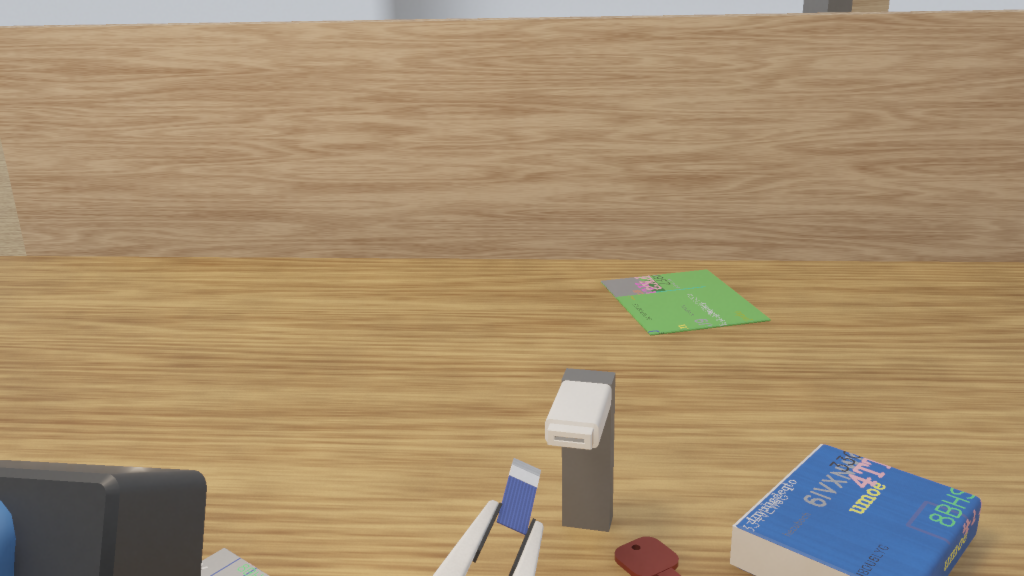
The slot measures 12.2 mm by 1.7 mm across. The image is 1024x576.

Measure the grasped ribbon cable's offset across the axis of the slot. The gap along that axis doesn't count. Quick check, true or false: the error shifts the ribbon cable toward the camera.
False

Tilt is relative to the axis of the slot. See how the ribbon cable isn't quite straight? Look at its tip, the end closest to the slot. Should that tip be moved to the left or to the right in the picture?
Right

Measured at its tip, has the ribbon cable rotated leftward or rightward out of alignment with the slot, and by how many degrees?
Leftward, 6°

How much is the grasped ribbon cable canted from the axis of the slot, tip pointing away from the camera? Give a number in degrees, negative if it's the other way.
-6

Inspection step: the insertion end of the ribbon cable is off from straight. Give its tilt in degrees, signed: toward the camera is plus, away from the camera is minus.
6°

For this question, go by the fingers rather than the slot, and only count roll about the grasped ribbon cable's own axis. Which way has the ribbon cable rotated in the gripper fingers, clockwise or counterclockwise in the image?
Clockwise

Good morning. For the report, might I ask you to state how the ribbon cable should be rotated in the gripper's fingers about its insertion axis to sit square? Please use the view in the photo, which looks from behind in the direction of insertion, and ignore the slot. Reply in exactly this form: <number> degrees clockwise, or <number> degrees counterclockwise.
5 degrees counterclockwise

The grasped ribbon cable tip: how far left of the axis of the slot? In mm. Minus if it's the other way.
11.7

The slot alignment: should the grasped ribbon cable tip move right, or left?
Right

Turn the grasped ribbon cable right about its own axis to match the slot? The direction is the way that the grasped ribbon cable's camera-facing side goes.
No

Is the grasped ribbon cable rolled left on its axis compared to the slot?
No
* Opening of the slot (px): (569, 439)
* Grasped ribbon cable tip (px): (527, 464)
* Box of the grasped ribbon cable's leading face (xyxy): [512, 457, 541, 471]
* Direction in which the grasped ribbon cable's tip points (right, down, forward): [0.17, -0.49, 0.86]
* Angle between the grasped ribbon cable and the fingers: 7 deg
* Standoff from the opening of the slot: 17.8 mm
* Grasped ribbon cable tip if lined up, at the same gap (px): (560, 463)
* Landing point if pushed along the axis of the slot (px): (537, 441)
